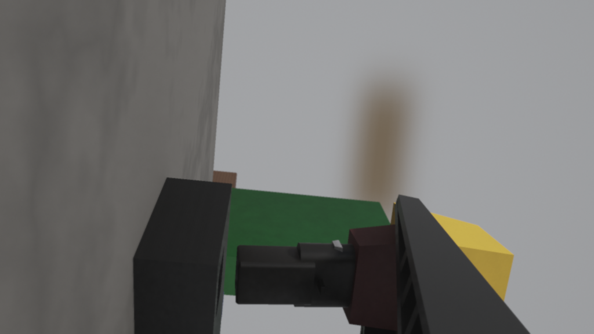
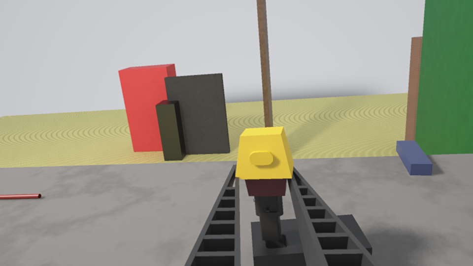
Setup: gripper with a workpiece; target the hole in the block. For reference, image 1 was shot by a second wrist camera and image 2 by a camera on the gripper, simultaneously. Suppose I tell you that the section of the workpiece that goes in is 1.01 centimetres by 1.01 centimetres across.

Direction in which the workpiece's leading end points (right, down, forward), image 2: [0.10, 0.97, 0.22]
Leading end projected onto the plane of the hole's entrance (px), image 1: [220, 272]
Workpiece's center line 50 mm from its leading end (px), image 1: [450, 277]
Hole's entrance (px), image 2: [276, 241]
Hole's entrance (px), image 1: [220, 281]
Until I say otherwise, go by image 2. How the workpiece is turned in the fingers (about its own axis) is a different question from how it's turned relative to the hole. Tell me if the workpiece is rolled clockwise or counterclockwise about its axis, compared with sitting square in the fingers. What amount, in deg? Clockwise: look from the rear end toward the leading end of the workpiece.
Clockwise, 12 degrees
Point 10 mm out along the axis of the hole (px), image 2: [275, 225]
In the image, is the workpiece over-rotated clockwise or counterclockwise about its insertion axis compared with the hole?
clockwise
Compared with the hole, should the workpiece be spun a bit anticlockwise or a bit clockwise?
anticlockwise
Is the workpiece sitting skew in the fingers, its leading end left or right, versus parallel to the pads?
Right
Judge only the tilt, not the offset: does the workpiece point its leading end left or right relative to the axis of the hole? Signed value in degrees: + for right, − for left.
1
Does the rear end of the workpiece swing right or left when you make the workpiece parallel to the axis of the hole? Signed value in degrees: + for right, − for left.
1
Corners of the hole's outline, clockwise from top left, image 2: [264, 235], [285, 234], [288, 246], [266, 248]
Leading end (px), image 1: [236, 273]
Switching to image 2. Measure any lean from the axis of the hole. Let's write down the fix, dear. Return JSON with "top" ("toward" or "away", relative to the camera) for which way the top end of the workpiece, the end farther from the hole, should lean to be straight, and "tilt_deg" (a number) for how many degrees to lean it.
{"top": "toward", "tilt_deg": 5}
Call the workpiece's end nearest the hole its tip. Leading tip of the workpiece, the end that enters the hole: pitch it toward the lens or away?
Away
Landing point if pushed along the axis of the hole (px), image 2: [271, 241]
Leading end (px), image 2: [271, 236]
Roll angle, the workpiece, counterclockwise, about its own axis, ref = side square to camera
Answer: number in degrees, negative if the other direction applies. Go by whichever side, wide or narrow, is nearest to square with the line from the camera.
-9
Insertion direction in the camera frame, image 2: [0.09, 0.95, 0.30]
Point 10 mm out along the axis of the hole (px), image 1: [265, 284]
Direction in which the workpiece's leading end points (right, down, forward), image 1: [-0.99, -0.05, -0.15]
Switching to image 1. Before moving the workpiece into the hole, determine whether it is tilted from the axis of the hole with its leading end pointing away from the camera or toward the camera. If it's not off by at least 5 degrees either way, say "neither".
neither
